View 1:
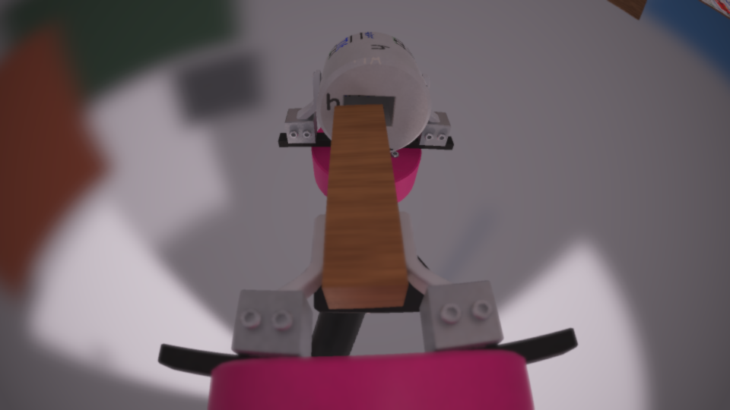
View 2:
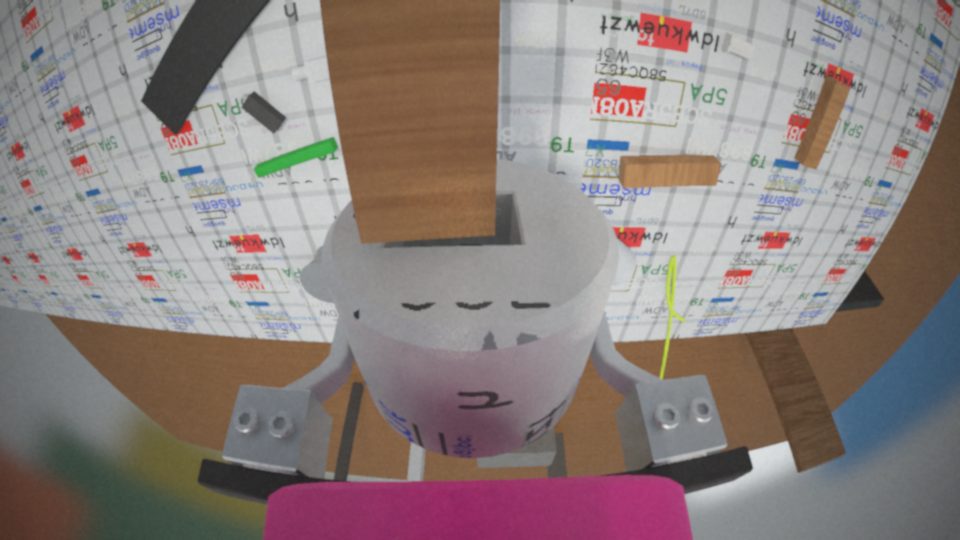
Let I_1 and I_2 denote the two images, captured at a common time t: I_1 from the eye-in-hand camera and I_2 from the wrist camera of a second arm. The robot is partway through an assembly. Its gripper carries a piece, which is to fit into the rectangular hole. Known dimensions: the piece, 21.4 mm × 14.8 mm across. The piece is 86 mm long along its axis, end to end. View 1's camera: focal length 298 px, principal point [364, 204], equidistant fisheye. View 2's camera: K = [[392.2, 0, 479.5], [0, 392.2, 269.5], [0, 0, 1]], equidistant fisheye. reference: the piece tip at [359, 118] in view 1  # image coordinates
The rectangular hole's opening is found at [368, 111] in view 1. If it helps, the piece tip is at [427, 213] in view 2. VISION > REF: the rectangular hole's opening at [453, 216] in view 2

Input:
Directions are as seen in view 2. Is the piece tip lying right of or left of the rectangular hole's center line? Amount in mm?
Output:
left, 4.5 mm
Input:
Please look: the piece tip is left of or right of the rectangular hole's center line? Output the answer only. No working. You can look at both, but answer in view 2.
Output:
left
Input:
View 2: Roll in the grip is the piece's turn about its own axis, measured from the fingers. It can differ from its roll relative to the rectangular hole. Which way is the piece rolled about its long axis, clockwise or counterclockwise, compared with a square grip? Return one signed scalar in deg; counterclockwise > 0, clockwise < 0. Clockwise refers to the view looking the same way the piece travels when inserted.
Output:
0
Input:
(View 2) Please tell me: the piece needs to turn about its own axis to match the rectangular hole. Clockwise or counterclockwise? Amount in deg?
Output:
clockwise, 4°
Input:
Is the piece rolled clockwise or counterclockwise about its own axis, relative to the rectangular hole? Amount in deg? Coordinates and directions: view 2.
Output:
counterclockwise, 4°
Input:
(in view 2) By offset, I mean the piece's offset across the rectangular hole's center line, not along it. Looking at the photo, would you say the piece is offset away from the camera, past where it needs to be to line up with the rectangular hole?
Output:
No
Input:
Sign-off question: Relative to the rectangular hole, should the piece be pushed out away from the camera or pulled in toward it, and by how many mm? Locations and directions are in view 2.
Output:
Out away from the camera, 2.1 mm
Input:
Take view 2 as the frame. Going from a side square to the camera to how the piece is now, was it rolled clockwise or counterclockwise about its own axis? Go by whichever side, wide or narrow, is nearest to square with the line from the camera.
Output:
clockwise
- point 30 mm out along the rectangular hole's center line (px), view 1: [371, 151]
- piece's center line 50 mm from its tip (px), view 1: [361, 198]
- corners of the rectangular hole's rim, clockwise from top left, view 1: [343, 95], [395, 97], [391, 126], [343, 125]
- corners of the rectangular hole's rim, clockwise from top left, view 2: [396, 194], [512, 192], [522, 243], [383, 246]
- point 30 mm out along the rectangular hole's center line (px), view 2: [447, 48]
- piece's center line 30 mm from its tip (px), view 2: [414, 36]
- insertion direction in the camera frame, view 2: [0.00, 0.74, 0.67]
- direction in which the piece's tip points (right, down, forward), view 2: [0.00, 0.74, 0.67]
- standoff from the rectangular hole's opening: 2.3 mm
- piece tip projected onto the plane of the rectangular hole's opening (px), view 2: [428, 224]
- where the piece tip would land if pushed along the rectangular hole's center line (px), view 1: [358, 115]
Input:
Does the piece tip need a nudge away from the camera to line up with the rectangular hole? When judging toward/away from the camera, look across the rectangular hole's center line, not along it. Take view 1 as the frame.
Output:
no
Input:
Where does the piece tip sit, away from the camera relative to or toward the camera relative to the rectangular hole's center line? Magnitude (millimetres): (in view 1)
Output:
away, 2.0 mm
